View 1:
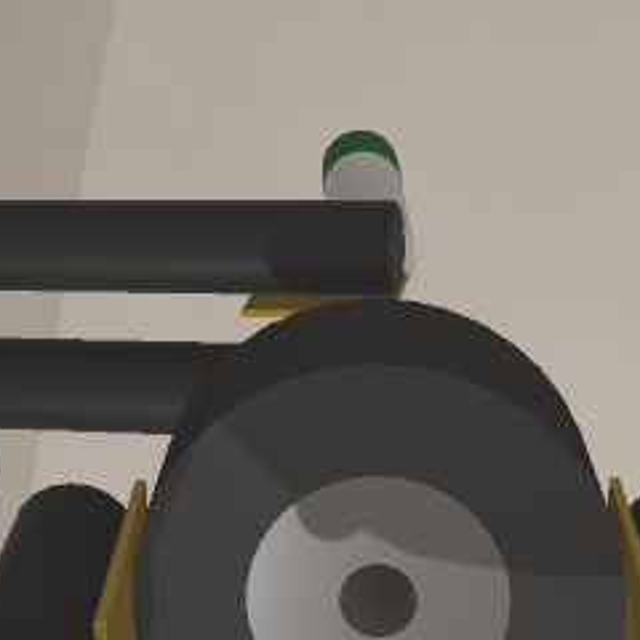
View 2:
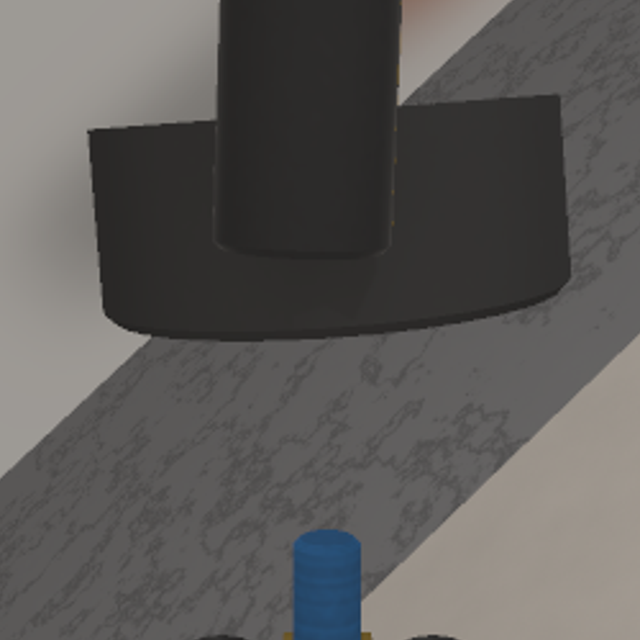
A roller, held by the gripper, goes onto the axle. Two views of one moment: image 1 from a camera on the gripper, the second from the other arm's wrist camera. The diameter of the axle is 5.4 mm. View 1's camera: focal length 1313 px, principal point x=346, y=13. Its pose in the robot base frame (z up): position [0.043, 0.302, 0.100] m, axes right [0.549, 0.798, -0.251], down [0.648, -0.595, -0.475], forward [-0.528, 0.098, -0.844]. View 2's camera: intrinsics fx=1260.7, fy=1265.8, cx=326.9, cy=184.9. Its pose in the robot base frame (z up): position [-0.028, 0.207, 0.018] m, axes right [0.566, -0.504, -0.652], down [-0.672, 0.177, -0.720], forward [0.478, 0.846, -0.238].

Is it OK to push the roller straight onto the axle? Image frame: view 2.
No. Swing the roller's back end 4° right and 2° away from the camera, pivoting on its leading end. Shift the roller 0.9 mm left and 1.9 mm away from the camera. Then guide it straight on.
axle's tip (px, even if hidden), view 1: x=385, y=381
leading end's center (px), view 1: x=376, y=501
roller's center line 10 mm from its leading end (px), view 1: x=377, y=567
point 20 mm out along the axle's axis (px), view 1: x=399, y=496
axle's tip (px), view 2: x=326, y=537
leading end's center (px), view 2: x=337, y=298
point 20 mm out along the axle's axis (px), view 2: x=326, y=284
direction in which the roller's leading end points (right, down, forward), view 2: [0.08, 1.00, 0.06]
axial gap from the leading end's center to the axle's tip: 19.2 mm
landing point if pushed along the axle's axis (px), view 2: x=338, y=544
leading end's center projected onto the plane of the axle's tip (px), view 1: x=367, y=391
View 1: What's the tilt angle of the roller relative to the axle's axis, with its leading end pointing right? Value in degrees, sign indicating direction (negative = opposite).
+2
